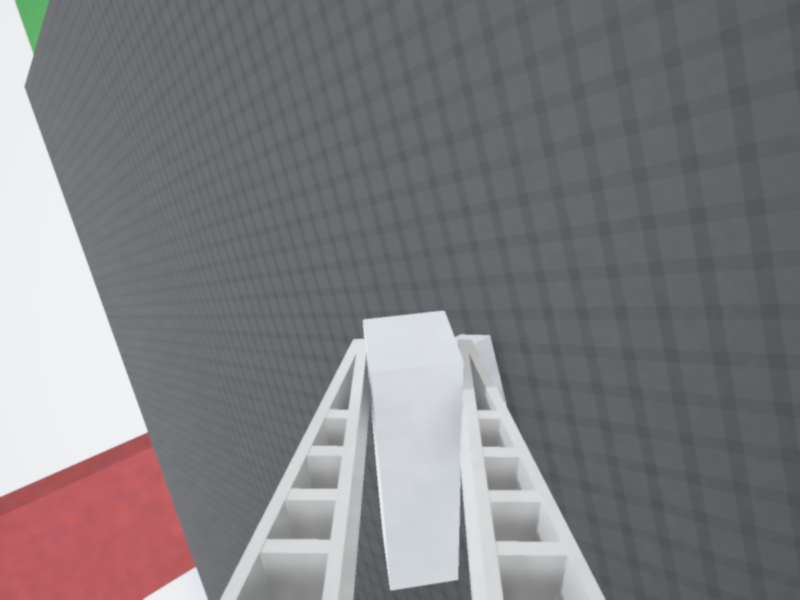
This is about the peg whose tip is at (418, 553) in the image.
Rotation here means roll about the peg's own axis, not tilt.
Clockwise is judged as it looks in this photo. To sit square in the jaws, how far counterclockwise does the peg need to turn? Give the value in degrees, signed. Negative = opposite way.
-9.0
